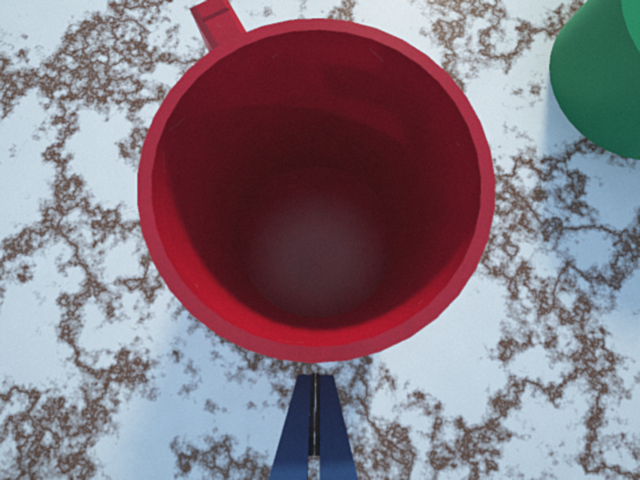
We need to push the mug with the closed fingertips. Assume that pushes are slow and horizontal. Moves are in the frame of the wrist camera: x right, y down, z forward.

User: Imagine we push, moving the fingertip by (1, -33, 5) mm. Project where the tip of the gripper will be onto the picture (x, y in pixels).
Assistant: (317, 288)

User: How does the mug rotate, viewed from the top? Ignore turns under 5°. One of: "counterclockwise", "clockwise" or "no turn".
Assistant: no turn

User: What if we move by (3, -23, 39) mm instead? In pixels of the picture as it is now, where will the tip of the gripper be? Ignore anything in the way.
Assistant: (322, 298)

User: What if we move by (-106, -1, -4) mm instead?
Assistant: (16, 382)

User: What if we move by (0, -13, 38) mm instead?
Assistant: (316, 321)
